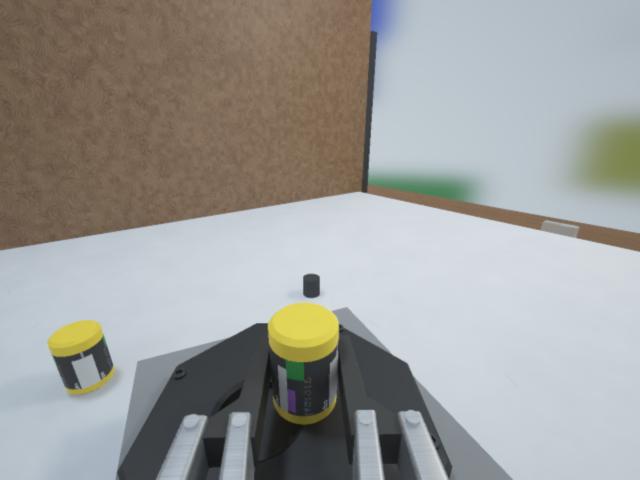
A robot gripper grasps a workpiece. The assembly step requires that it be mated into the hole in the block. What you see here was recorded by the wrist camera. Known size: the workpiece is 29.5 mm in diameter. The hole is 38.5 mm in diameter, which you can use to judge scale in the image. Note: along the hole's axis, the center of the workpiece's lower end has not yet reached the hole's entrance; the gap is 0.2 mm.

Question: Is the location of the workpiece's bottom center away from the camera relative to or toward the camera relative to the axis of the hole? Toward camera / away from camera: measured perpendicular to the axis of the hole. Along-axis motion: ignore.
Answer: Away
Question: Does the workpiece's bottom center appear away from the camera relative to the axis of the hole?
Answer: Yes
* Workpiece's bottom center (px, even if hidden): [304, 397]
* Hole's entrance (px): [258, 412]
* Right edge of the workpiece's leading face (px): [331, 394]
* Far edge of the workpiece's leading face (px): [301, 376]
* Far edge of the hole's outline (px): [259, 378]
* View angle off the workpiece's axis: 41°
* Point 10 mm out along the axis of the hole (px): [257, 396]
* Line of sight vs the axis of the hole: 39°
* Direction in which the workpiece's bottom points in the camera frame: [0.01, 0.93, 0.36]
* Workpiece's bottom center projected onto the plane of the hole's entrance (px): [304, 398]
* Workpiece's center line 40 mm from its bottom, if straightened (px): [303, 327]
